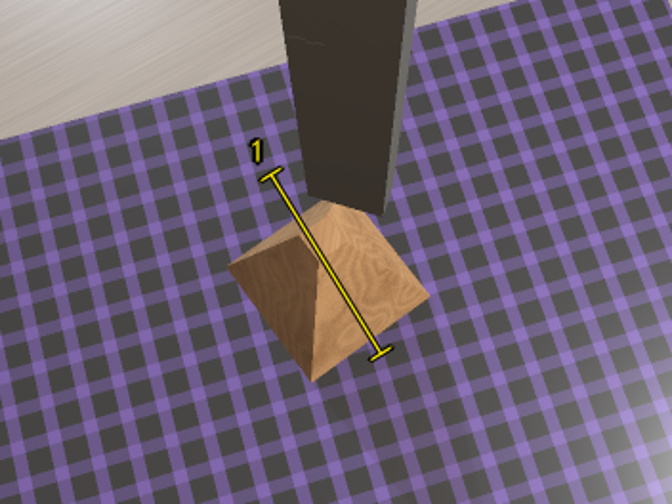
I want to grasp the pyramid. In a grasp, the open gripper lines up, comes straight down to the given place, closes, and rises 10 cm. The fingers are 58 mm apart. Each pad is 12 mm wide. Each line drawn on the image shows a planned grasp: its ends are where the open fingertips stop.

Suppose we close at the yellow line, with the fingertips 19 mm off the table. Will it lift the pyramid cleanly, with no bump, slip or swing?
Yes
